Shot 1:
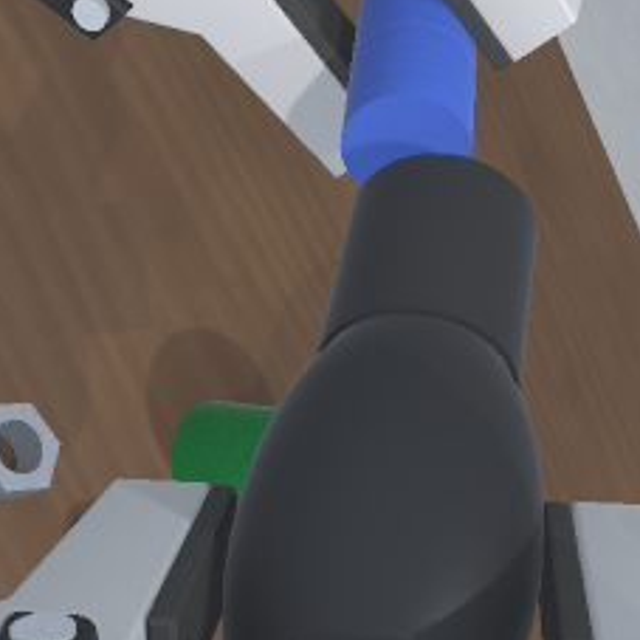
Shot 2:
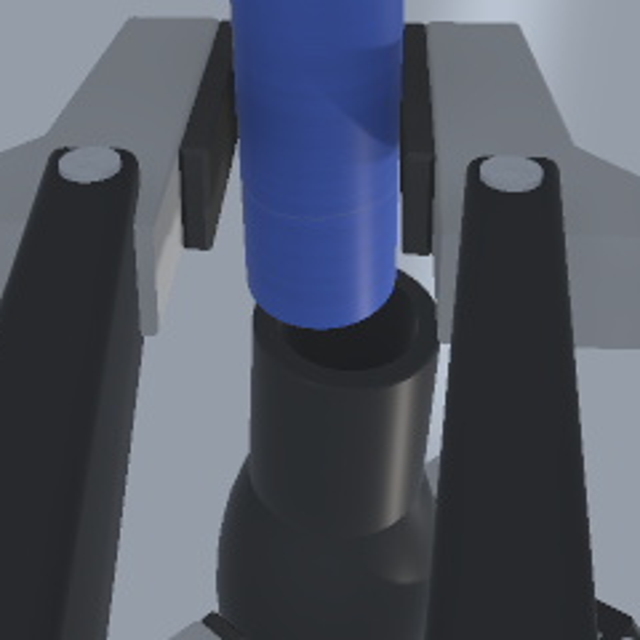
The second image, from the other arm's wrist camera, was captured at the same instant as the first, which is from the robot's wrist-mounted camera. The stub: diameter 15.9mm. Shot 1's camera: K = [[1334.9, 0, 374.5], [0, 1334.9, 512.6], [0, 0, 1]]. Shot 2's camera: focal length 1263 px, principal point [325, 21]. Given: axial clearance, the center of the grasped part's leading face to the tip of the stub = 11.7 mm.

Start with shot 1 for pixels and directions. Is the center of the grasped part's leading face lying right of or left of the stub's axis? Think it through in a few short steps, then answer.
Leading end at [443, 228], stub at [405, 150]
Gap along the axis ≈ 11.7 mm
Pushed straight on, it lands at [447, 164]
Its miss has a component of 42.2 px right
Scale that way ≈ 8.27 px/mm
Offset = 42.2 / 8.27 = 5.1 mm
Answer: right
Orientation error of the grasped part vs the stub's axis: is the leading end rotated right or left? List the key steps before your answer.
Leading end at [443, 228]
50 mm back along its center line: [381, 580]
If it were straight, that would be at [420, 584]
The difference has a component of 39.0 px left
At about 10.69 px/mm, that's 39.0 / 10.69 = 3.6 mm
Its tail end leans asin(3.6 / 50) = 4° that way, so its leading end points right
Answer: right
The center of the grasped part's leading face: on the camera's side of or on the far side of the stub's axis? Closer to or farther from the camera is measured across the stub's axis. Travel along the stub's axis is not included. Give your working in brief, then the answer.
Shot 1: leading end at [443, 228], stub at [405, 150]
Shot 2: leading end at [347, 317], stub at [321, 272]
Let g be the gap along the axis, d the offset away from shot 1's camera, and s the offset to the right in shot 1
s ≈ 5.1 mm
In shot 1 it looks 8.3 mm out along the axis: 0.61 g + 0.79 d - 0.02 s = 8.3
In shot 2 it looks 5.1 mm out along the axis: 0.71 g - 0.55 d - 0.44 s = 5.1
Solving: g = 11.6 mm, d = 1.7 mm
Answer: far side
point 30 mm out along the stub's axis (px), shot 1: [389, 327]
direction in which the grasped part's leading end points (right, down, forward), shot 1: [0.15, -0.79, 0.60]
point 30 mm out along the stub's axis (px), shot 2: [323, 453]
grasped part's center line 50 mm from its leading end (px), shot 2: [326, 589]
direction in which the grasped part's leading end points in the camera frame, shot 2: [0.05, -0.85, -0.52]
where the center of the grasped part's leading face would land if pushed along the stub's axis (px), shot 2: [347, 242]
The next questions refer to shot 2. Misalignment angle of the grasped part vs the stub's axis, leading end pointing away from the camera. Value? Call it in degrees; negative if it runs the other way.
3
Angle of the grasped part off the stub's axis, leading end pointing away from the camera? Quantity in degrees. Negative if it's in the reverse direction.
3
